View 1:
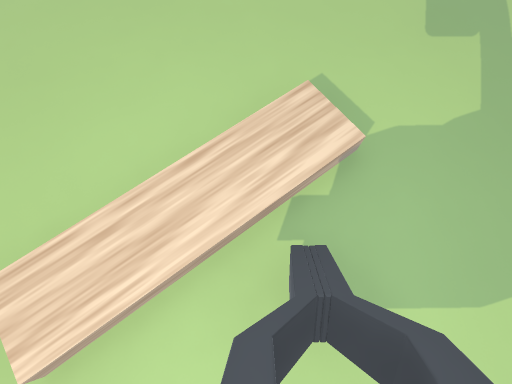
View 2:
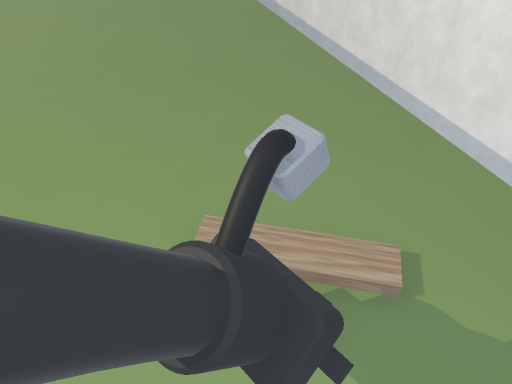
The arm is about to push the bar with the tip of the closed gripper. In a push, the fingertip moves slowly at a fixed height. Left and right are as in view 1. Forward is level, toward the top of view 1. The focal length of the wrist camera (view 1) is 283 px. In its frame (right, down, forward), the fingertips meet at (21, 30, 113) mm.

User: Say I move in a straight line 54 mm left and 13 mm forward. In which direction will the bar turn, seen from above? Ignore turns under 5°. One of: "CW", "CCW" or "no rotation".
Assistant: CW

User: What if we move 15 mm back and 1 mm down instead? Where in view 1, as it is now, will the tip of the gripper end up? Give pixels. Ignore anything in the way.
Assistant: (309, 306)

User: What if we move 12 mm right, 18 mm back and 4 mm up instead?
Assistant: (344, 316)

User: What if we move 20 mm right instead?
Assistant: (357, 266)

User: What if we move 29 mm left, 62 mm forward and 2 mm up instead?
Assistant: (238, 132)

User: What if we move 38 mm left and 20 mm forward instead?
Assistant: (215, 219)
